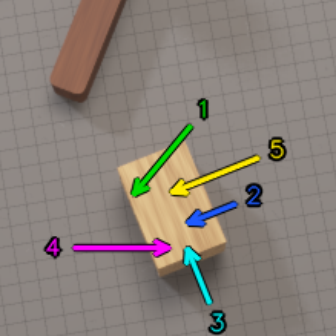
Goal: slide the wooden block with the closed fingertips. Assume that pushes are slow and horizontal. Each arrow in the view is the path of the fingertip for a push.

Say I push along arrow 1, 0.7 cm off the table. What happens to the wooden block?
It slides, and turns counterclockwise by about 50° (seen from above).
